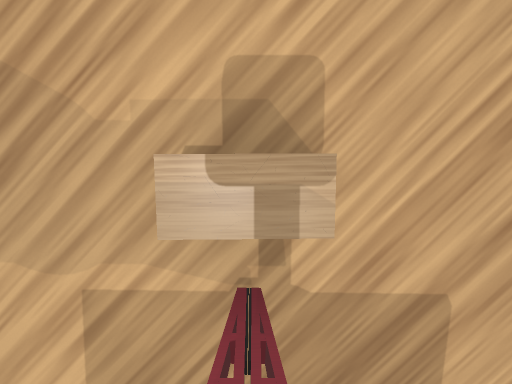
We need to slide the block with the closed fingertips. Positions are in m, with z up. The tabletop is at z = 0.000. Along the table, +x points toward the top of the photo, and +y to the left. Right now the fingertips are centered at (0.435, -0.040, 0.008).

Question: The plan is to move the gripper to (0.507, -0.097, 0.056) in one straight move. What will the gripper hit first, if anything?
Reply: The block

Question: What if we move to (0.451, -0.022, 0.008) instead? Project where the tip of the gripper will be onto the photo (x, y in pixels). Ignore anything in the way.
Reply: (207, 260)
